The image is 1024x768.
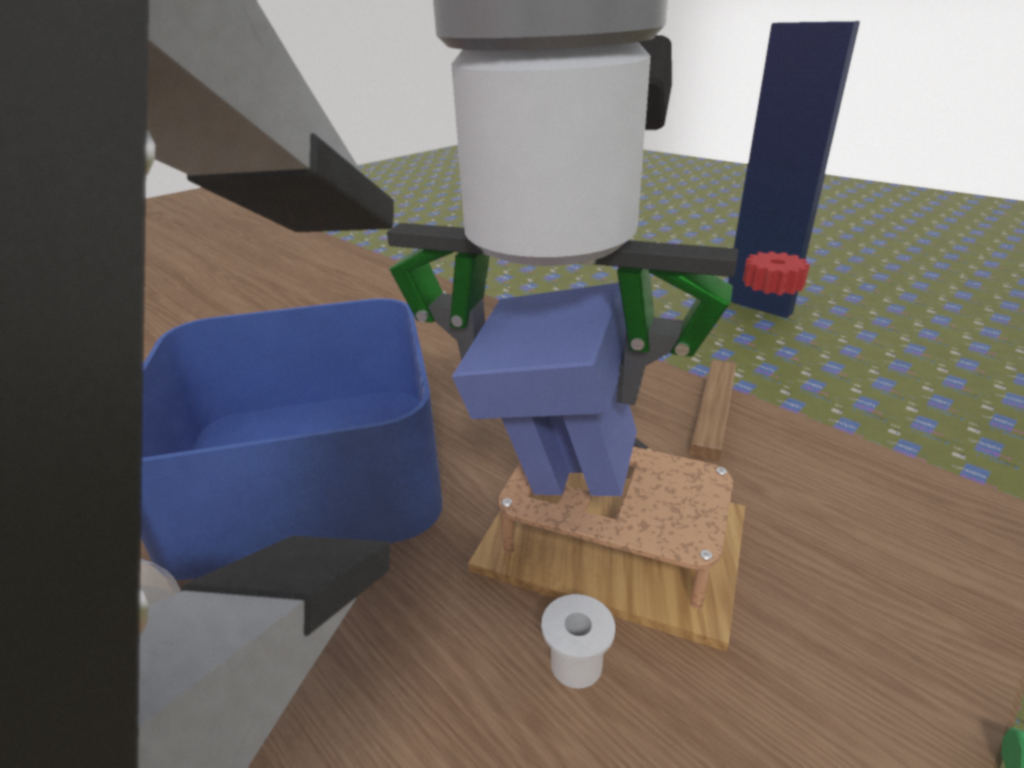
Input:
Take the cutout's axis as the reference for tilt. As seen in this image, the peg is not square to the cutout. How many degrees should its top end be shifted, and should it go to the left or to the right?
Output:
16 degrees, to the right
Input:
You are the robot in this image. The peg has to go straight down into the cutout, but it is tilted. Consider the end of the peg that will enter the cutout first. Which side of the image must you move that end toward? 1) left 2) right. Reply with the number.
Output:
1
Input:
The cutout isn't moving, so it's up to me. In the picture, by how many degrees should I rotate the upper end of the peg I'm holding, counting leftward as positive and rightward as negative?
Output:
-16°
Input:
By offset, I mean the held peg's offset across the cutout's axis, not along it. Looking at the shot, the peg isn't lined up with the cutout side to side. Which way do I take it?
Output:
Left
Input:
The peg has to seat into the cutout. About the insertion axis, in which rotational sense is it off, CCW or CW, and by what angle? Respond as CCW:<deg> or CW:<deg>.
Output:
CCW:3
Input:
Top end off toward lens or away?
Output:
toward
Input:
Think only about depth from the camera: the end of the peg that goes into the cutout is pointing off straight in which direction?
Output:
Away from the camera
